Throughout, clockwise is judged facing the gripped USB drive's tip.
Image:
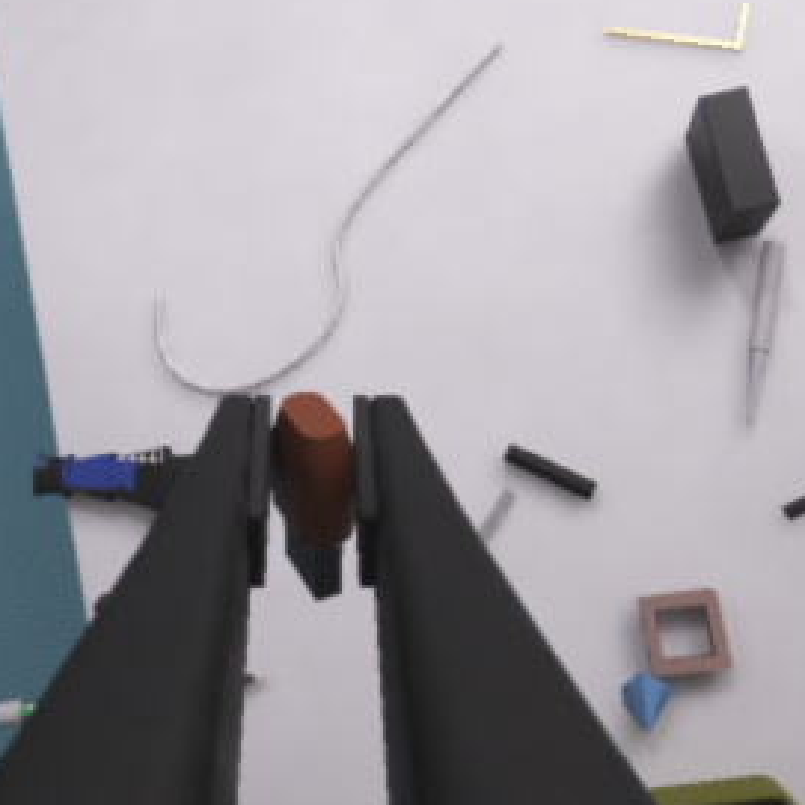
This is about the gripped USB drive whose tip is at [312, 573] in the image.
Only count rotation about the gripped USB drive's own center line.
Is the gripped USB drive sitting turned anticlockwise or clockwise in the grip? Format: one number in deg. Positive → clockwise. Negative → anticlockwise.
26
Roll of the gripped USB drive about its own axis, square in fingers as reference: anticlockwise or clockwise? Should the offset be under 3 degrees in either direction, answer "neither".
clockwise
